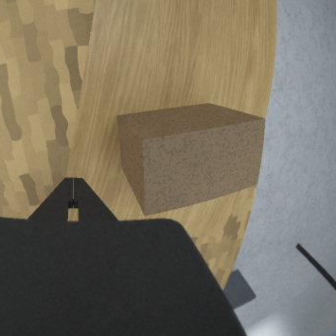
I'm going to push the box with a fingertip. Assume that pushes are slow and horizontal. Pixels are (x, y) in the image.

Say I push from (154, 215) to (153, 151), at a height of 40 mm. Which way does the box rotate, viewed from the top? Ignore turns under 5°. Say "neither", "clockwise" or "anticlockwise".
clockwise
